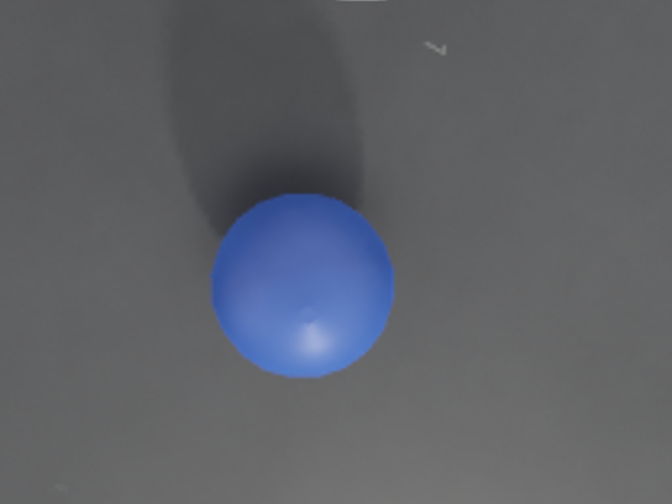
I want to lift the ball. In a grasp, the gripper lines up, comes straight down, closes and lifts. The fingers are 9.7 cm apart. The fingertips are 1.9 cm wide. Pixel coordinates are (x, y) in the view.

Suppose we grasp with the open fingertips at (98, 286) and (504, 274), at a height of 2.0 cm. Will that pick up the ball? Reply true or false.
true
